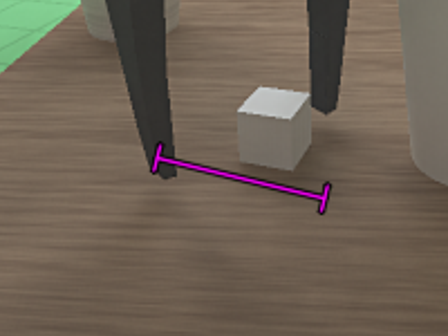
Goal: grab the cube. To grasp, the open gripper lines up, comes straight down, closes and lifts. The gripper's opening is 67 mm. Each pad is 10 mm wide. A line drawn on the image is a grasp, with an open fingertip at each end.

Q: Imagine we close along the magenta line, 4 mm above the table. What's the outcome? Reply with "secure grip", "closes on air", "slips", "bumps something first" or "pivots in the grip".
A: closes on air
